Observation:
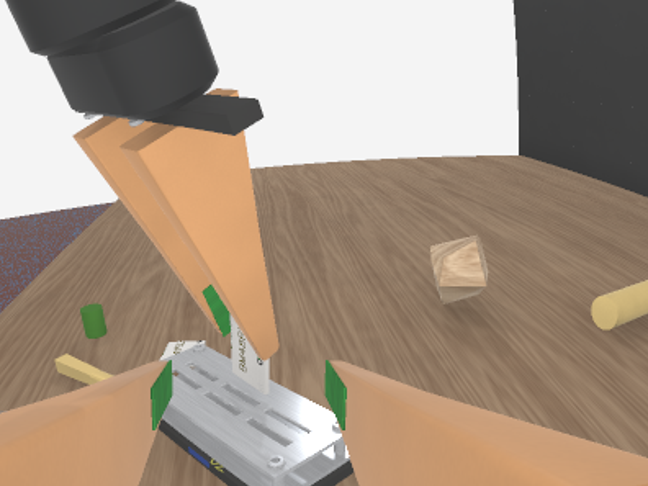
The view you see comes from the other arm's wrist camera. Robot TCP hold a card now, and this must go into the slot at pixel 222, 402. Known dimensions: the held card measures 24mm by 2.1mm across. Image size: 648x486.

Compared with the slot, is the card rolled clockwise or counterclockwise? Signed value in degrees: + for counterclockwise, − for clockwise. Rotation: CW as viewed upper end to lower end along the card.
1
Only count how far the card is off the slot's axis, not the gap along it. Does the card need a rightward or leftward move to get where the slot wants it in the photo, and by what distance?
Leftward, 13.6 mm
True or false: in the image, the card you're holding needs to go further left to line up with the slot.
True
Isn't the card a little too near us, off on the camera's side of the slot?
No
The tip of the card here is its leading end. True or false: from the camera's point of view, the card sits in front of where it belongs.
False
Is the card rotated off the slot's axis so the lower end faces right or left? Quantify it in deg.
4° left
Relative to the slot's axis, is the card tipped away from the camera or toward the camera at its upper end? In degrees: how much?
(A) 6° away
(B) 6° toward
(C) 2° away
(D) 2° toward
B
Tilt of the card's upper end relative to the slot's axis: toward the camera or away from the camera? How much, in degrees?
6° toward
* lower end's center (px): [250, 382]
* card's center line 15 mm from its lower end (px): [249, 355]
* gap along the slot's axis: 4.1 mm
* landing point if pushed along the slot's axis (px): [250, 390]
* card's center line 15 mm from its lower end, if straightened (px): [247, 354]
